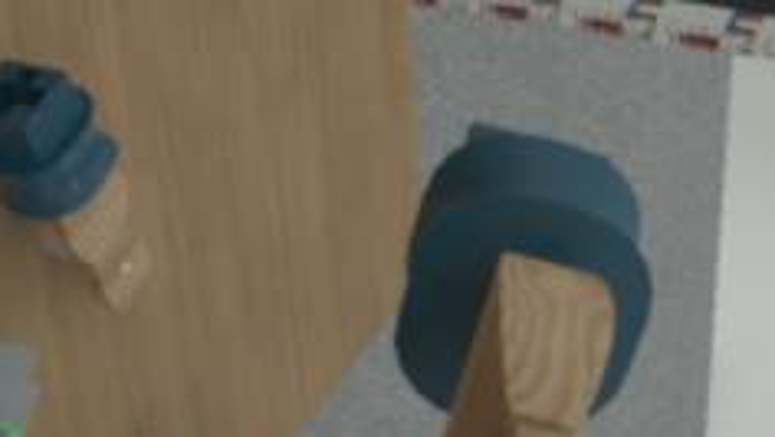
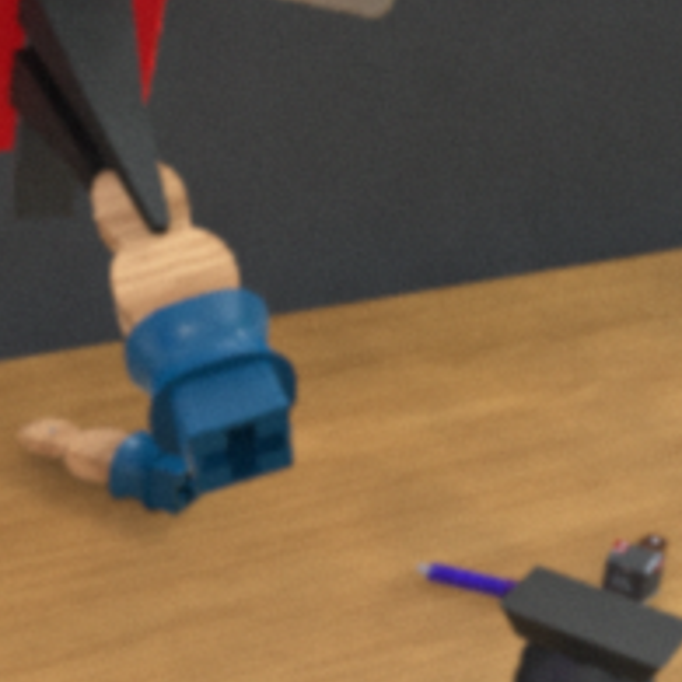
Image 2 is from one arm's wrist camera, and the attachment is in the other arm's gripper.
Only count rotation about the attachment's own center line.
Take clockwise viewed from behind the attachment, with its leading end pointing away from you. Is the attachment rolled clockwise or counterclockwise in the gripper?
clockwise
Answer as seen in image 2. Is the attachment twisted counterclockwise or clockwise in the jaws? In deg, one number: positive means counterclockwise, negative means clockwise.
+16
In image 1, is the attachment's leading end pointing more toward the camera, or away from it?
away
